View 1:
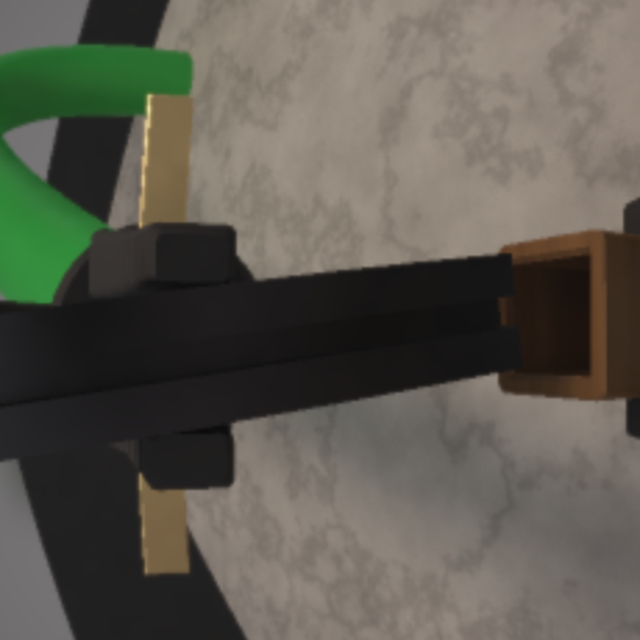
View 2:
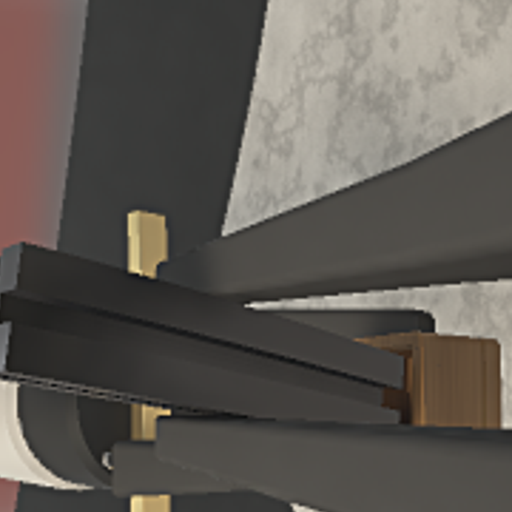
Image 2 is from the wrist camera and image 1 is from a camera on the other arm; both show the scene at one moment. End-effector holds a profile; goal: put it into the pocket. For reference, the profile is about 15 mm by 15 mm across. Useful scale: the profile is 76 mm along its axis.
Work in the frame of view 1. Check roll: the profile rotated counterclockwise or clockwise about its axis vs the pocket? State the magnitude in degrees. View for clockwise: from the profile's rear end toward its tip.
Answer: Clockwise, 2°
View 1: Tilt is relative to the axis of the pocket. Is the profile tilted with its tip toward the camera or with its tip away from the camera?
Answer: It's tilted 6° with its tip toward the camera.
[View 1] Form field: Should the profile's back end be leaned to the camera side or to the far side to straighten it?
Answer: The back end should be leaned 6° to the camera side.
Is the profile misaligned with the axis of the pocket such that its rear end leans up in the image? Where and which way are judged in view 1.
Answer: No
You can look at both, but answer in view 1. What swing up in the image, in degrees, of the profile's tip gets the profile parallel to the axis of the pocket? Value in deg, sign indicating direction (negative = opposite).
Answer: -8
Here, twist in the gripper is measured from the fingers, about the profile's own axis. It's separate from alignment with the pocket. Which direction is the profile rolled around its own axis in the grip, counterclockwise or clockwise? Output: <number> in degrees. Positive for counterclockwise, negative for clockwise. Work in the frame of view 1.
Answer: 0
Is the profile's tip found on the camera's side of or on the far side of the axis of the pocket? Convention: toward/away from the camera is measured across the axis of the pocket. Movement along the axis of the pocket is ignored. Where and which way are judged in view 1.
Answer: Far side
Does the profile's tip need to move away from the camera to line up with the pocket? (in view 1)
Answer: No
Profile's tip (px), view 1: (487, 310)
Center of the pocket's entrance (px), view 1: (545, 317)
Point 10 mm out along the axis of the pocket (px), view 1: (489, 315)
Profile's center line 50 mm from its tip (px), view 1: (109, 366)
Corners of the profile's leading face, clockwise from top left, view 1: (454, 260), (511, 252), (523, 368), (466, 361)
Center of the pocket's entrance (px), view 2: (378, 395)
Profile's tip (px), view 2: (368, 399)
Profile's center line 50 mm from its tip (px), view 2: (157, 349)
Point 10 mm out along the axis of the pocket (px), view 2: (344, 395)
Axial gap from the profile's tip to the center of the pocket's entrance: 7 mm
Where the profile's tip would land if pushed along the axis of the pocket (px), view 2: (393, 399)
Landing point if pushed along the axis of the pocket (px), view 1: (528, 312)
